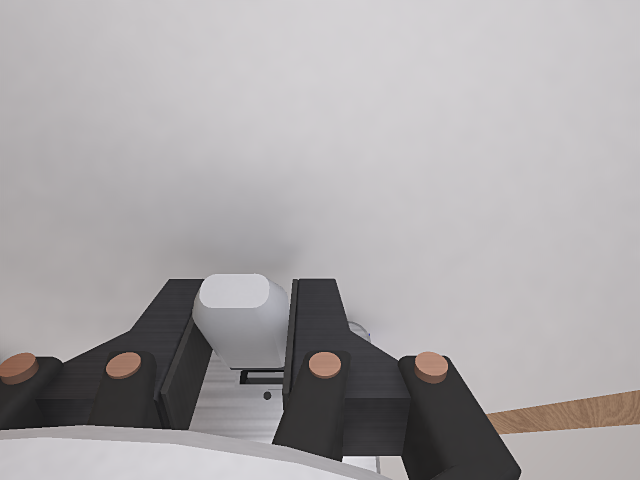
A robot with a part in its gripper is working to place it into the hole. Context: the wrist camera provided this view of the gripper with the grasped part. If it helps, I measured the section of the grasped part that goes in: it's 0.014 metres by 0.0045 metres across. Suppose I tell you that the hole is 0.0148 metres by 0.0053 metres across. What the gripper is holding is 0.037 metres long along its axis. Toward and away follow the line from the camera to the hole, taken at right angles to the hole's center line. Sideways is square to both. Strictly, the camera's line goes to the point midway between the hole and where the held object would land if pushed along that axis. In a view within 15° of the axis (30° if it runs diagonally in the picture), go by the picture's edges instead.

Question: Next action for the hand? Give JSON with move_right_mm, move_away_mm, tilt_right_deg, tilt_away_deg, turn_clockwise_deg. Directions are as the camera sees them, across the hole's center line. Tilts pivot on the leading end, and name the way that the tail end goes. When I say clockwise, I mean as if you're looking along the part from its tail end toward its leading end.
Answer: {"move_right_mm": 0.2, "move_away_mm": 0.2, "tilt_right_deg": 0, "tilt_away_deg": 0, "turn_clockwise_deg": 0}
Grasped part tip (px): (262, 360)
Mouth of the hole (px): (268, 374)
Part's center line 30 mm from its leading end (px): (242, 309)
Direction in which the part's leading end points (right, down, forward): [0.00, 0.54, 0.84]
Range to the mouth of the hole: 11.5 cm
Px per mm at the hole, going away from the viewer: 3.8
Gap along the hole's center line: 13 mm
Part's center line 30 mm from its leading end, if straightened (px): (241, 310)
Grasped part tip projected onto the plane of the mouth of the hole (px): (268, 375)
